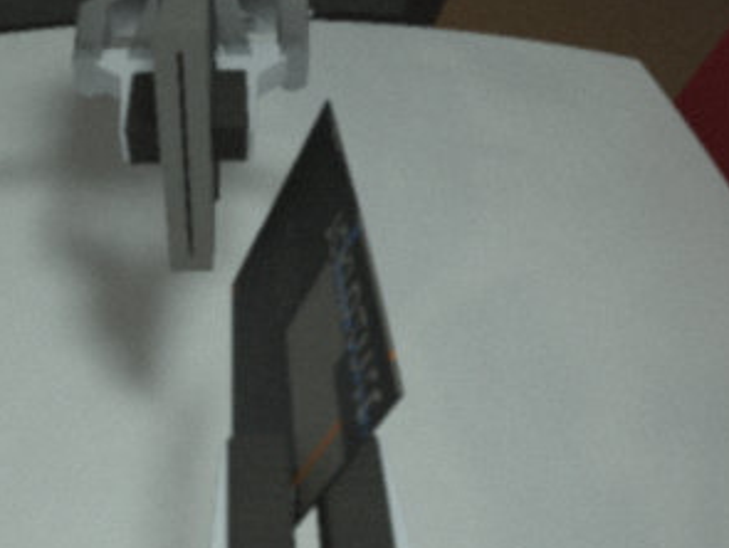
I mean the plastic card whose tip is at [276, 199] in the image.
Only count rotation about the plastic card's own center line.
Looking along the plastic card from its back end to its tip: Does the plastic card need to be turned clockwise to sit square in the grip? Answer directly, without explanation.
No
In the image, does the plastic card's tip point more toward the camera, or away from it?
Away
